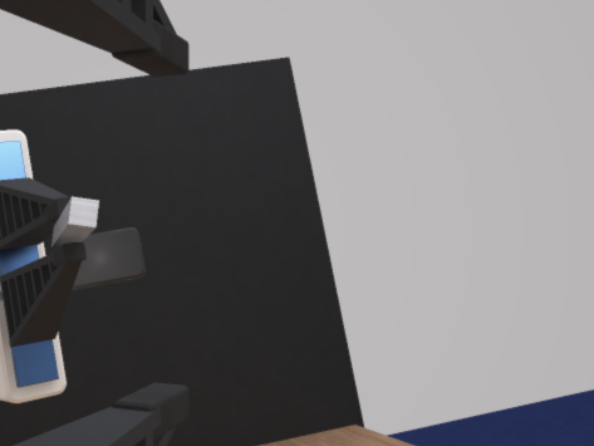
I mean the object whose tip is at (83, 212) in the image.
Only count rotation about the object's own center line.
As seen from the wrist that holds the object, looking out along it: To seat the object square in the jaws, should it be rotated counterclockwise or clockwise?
Clockwise
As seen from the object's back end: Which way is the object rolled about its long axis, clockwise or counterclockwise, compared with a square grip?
Counterclockwise
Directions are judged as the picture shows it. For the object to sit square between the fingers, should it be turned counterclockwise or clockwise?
Counterclockwise
